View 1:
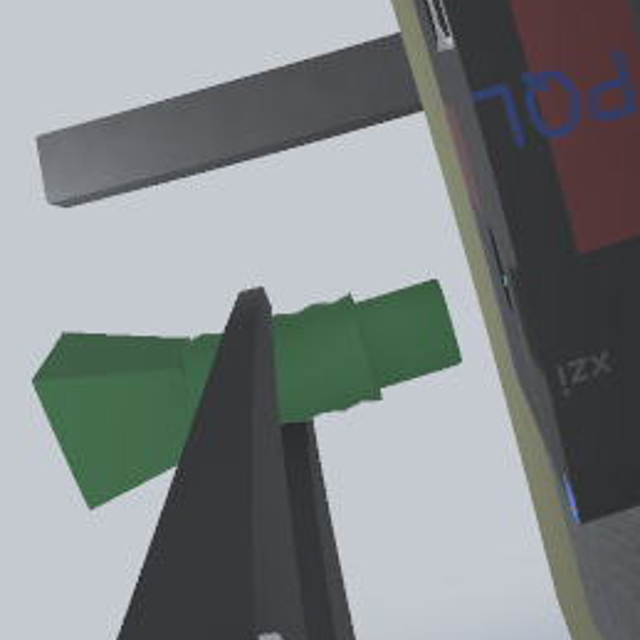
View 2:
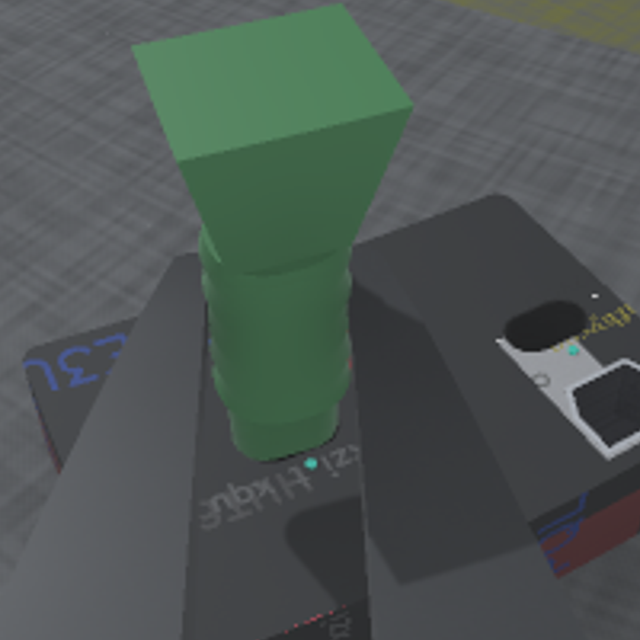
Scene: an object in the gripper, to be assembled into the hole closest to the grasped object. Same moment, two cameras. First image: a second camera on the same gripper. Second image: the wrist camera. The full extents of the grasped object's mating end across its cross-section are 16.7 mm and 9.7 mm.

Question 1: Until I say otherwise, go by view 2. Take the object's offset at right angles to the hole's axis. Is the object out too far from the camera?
No
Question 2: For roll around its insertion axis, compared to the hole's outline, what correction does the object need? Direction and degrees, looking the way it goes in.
Counterclockwise 6°
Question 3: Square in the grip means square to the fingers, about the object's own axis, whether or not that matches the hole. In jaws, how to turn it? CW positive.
+18°
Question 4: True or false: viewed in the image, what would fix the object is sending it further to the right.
True
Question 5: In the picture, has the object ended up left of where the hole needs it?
Yes
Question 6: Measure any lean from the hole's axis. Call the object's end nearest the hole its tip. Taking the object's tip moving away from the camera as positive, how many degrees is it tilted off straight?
4°
